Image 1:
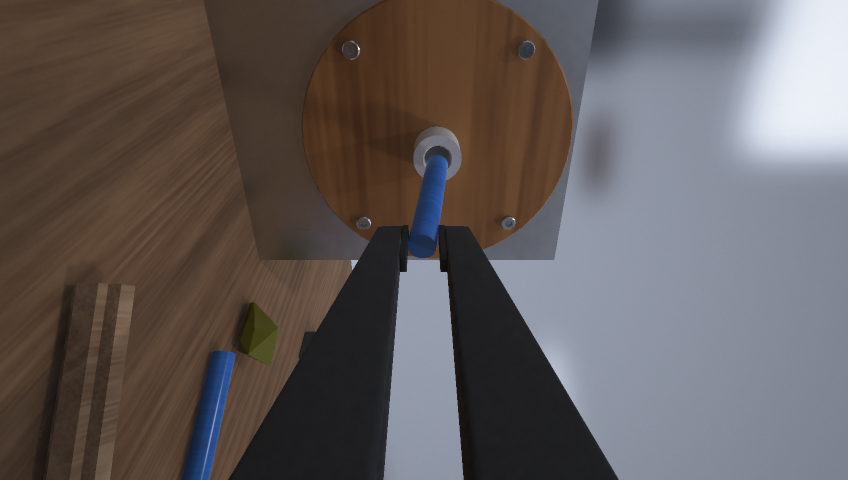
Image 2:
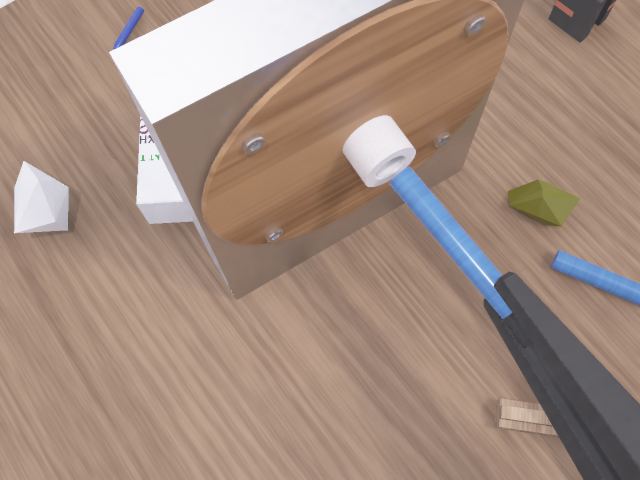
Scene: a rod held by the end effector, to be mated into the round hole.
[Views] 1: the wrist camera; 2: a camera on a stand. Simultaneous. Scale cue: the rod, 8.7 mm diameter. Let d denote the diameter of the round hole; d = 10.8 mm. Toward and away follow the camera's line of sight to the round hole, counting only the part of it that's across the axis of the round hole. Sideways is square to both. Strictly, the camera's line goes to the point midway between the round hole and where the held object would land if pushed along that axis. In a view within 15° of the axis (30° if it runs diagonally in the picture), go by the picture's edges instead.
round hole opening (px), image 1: [437, 159]
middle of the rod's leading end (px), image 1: [437, 164]
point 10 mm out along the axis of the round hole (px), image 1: [438, 167]
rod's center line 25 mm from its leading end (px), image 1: [431, 195]
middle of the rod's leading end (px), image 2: [399, 175]
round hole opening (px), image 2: [390, 167]
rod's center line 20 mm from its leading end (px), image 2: [439, 222]
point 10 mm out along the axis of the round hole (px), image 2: [407, 191]
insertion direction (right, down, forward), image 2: [-0.52, -0.79, 0.32]
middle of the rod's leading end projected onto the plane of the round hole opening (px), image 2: [393, 166]
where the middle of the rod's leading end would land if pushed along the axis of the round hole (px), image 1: [436, 161]
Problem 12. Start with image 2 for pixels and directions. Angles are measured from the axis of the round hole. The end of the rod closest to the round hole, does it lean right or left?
It leans left.
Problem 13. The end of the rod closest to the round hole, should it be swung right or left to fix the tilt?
It should be swung right.
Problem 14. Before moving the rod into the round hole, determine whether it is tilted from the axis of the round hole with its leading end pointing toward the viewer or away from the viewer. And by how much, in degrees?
toward, 8.0°
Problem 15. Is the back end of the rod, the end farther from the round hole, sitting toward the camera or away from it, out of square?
Away from it
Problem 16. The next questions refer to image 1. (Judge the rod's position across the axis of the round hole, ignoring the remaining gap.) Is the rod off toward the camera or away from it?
away
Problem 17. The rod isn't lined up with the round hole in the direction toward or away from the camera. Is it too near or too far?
Too far
